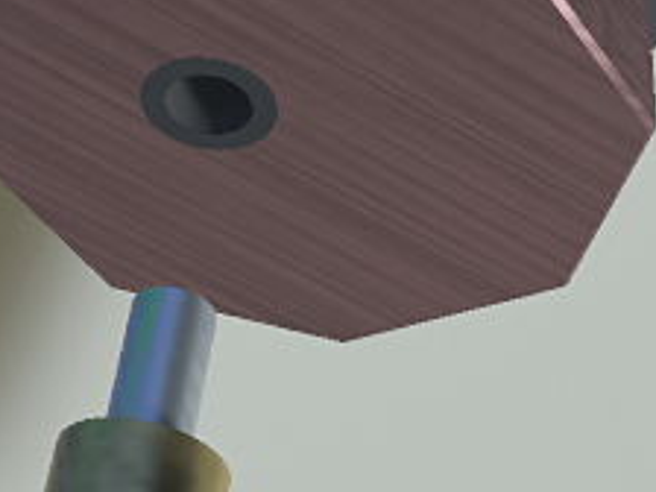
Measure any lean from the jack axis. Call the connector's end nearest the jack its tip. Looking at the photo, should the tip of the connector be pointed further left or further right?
It should be pointed further left.
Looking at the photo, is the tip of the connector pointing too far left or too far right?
It's pointing too far right.
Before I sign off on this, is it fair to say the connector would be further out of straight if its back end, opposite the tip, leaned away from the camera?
Yes
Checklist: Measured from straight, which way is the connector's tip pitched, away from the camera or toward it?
The tip is pitched 4° toward the camera.
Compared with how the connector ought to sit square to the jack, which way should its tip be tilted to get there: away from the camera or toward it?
Away from the camera
